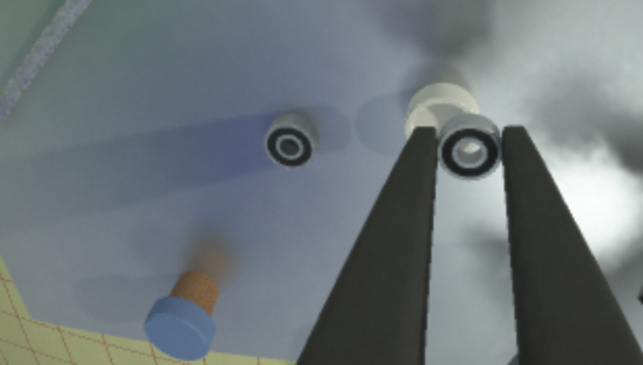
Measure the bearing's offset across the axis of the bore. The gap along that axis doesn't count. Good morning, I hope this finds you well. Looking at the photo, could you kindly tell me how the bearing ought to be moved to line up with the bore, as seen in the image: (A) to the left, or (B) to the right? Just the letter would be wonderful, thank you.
A
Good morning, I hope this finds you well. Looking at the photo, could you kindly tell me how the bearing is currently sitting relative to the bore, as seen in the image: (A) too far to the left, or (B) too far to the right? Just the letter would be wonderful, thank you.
B
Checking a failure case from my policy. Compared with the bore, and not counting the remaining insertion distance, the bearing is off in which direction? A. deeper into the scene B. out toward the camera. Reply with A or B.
B
